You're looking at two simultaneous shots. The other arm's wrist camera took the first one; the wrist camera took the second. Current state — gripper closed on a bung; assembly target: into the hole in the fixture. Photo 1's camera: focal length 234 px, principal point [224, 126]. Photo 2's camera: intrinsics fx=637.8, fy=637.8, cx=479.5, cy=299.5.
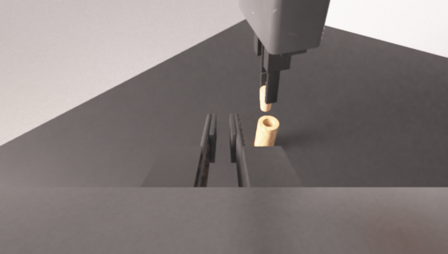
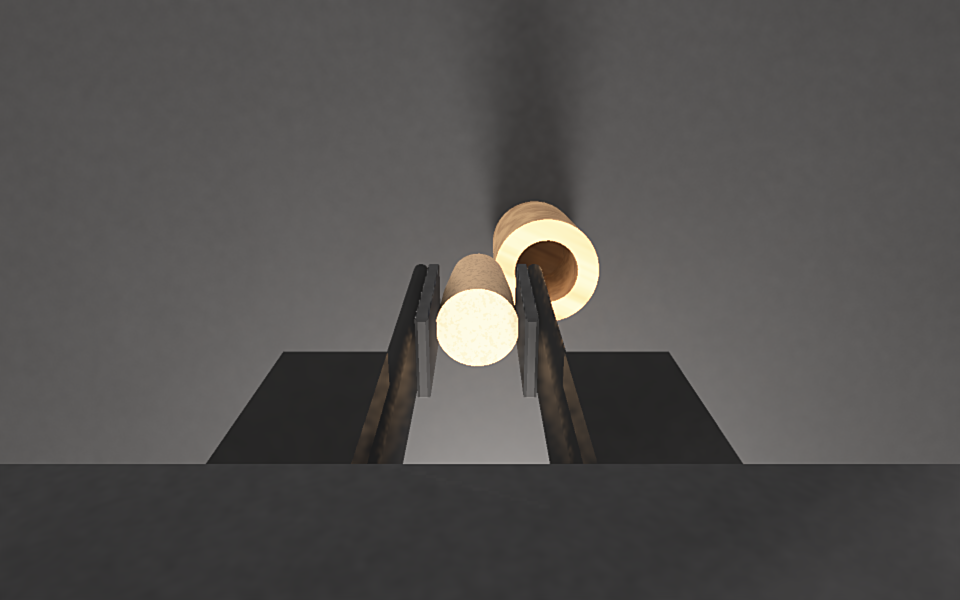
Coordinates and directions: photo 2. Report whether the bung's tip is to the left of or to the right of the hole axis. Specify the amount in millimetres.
left, 17.3 mm
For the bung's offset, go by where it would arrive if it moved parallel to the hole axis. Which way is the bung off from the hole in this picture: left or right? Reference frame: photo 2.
left
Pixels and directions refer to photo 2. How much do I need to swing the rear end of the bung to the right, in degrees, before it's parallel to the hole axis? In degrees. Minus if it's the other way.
-1
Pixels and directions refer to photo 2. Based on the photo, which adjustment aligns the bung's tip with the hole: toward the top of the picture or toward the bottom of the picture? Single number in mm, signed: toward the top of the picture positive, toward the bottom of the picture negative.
-0.3
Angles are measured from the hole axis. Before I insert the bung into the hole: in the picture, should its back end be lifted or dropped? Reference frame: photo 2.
Lifted
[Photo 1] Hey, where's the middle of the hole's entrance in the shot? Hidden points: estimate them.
[268, 122]
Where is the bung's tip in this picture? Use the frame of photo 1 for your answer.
[265, 108]
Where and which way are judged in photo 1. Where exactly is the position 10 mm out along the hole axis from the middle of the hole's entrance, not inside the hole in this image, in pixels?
[269, 117]
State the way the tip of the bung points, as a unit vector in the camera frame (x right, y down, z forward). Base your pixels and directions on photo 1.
[0.08, 0.68, 0.72]
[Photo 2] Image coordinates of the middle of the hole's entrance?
[546, 271]
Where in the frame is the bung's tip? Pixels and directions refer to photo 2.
[477, 278]
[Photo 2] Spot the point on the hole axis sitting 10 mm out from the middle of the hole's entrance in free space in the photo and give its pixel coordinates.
[550, 280]
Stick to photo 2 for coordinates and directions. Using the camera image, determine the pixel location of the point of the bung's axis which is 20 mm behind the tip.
[477, 308]
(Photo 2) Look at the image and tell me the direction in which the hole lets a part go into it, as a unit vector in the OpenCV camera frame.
[0.01, -0.25, 0.97]
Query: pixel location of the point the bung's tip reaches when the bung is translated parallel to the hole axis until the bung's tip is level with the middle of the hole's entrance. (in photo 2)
[478, 270]
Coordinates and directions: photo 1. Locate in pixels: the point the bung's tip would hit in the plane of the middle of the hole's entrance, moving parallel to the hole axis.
[264, 113]
